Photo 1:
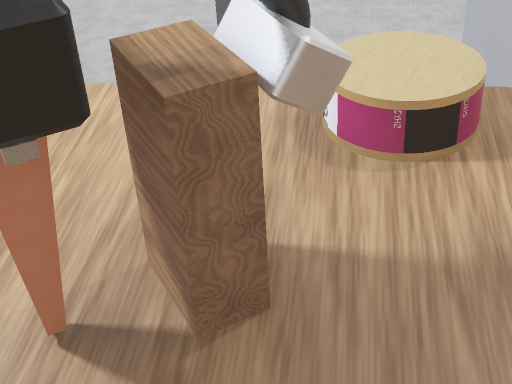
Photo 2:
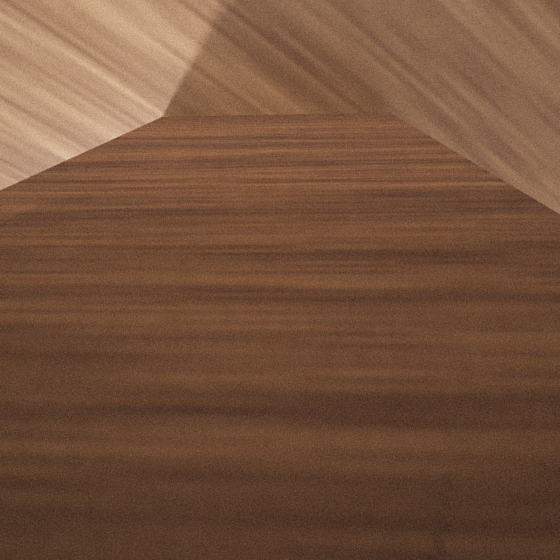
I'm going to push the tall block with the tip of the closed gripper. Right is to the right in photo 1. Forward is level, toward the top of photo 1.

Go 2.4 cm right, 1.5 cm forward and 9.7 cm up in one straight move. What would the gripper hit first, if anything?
Nothing
